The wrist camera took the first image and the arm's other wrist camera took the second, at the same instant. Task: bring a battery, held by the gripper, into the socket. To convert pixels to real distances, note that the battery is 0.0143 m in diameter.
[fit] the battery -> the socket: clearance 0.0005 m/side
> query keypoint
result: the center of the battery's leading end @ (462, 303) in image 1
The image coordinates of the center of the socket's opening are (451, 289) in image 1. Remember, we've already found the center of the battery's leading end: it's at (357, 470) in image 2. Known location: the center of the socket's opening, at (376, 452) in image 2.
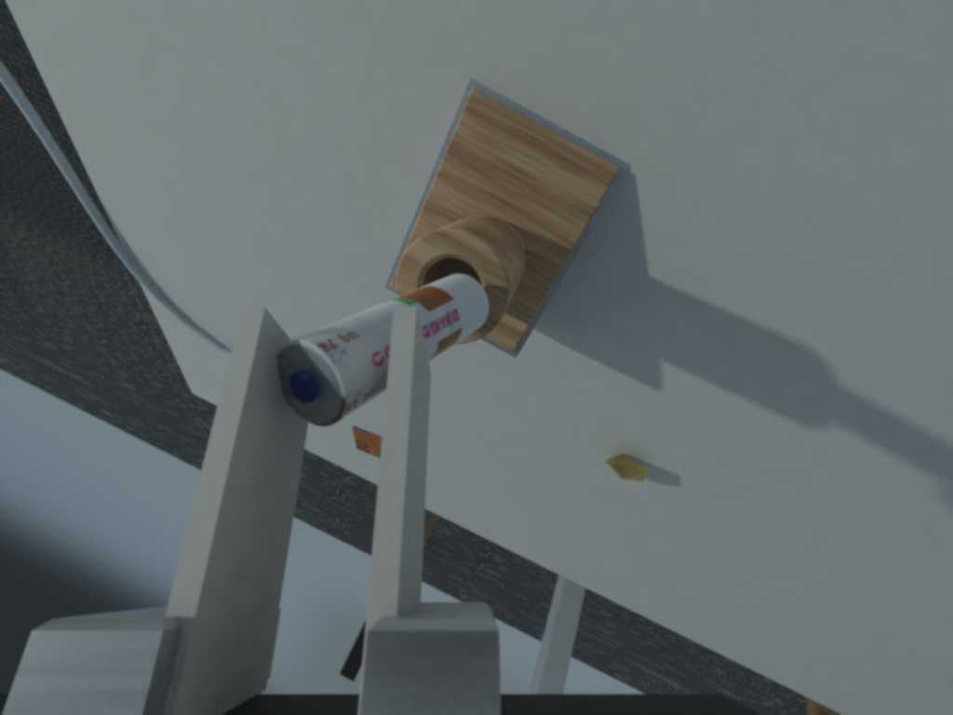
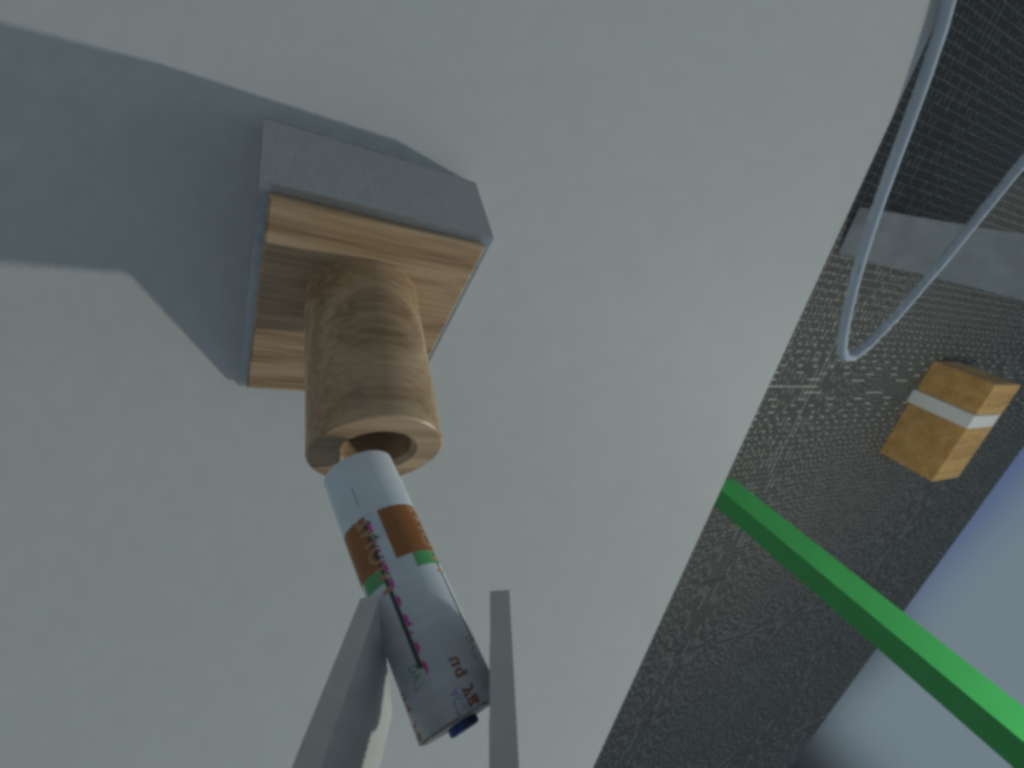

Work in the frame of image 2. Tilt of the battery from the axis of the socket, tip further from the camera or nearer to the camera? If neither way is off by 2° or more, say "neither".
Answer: further

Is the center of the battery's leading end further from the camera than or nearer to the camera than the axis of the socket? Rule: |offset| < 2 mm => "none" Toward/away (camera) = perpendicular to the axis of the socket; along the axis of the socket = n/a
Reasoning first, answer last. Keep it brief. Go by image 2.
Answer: Image 2: tip at (357, 470), socket at (376, 452)
Image 1: tip at (462, 303), socket at (451, 289)
Let g be the gap along the axis, d the offset away from image 2's camera, and s the offset to the right in image 2
s ≈ -4.2 mm
In image 2 it looks 3.2 mm out along the axis: 0.88 g + 0.47 d + 0.01 s = 3.2
In image 1 it looks 0.2 mm out along the axis: 0.32 g - 0.78 d + 0.53 s = 0.2
Solving: g = 4.4 mm, d = -1.3 mm
Answer: none
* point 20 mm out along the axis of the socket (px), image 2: (385, 541)
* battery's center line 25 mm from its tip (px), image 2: (402, 578)
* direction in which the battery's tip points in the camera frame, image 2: [-0.49, -0.71, 0.50]
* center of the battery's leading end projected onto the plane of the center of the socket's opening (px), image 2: (356, 451)
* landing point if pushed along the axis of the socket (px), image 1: (466, 298)

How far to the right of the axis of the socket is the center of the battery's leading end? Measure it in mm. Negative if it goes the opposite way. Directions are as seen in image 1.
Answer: +3.9

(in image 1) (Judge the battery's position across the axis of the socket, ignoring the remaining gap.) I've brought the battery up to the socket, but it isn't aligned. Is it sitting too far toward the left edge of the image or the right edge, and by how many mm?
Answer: The right edge, 3.9 mm

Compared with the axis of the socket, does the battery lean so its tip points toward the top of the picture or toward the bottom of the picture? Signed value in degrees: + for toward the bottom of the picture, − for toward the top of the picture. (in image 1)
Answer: -1
